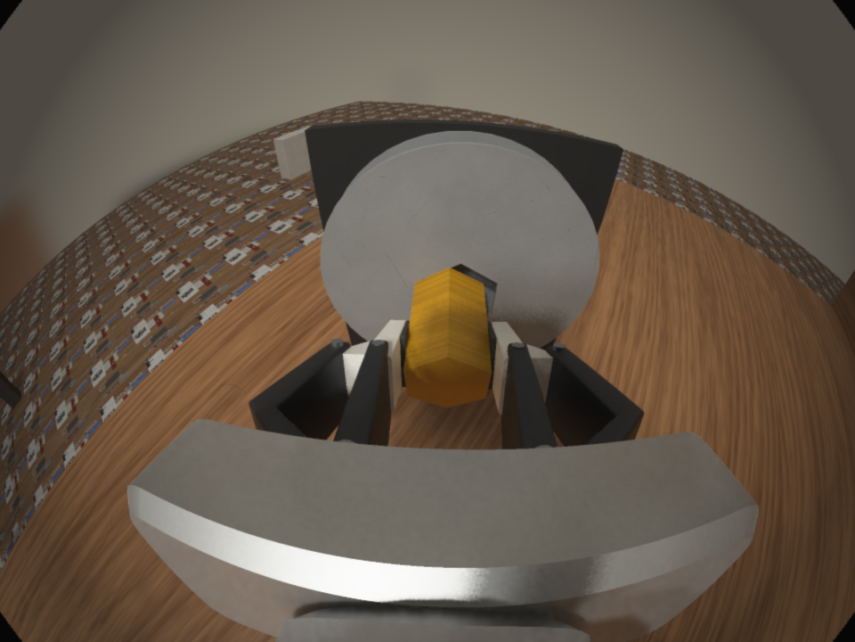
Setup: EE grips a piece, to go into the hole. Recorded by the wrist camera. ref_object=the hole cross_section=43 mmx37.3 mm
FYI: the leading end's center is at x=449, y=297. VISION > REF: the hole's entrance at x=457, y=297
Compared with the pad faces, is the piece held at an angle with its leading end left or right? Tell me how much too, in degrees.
0°
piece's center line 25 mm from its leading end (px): x=448, y=335
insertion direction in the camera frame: [0.06, -0.73, 0.68]
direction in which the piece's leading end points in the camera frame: [0.06, -0.73, 0.68]
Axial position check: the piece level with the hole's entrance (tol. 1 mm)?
yes
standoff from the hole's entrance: 0.1 mm
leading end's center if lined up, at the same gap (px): x=457, y=298
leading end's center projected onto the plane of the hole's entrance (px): x=449, y=297
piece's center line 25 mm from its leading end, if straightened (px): x=448, y=335
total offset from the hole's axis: 4.5 mm
